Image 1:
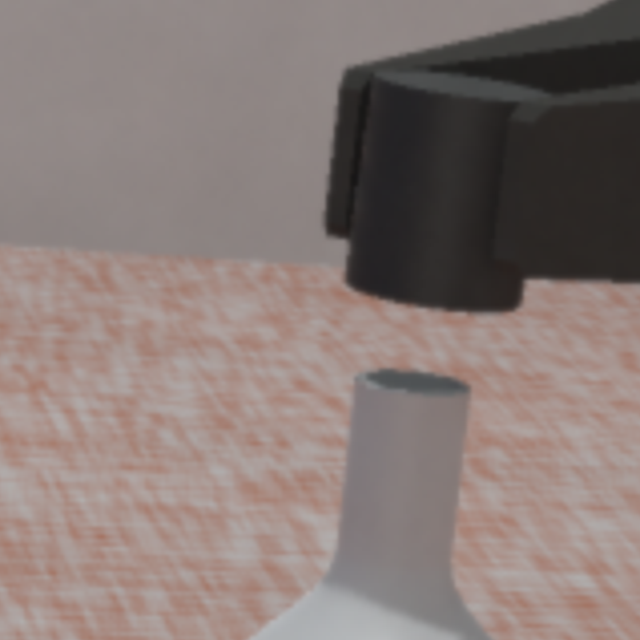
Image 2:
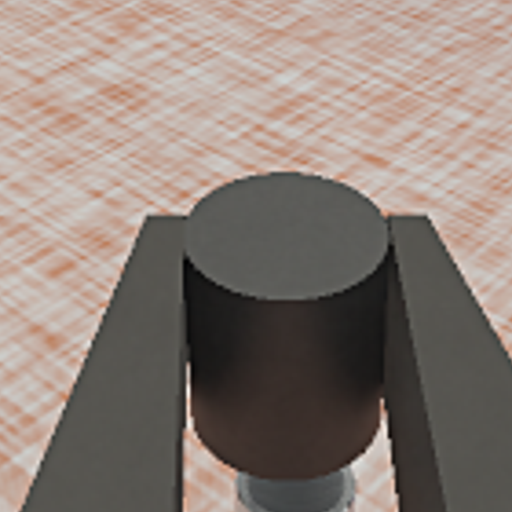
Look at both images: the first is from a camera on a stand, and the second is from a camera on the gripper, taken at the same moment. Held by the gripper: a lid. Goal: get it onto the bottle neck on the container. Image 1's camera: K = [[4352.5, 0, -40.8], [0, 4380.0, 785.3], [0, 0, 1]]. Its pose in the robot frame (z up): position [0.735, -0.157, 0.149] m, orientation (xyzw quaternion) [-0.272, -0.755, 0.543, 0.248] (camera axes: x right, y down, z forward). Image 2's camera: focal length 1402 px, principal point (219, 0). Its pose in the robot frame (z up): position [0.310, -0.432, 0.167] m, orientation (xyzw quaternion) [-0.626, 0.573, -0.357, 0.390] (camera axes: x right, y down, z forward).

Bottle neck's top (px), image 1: (413, 381)
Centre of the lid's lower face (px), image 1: (432, 295)
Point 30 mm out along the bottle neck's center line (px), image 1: (447, 74)
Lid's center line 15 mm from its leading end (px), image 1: (455, 141)
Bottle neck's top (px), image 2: (295, 480)
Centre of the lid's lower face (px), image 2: (285, 409)
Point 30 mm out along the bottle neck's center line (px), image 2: (304, 218)
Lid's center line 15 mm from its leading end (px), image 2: (285, 281)
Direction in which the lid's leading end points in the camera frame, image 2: [0.02, 0.88, 0.47]
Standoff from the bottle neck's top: 8.7 mm
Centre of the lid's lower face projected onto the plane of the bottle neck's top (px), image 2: (284, 480)
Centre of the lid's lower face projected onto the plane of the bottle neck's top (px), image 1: (422, 383)
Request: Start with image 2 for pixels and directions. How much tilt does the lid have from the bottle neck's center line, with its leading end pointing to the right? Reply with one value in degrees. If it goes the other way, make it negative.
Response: 1
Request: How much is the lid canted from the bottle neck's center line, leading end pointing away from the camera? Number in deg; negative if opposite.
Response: 2
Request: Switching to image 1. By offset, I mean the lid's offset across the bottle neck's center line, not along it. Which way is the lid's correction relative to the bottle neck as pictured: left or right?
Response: Left
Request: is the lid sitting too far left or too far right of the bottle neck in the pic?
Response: too far right
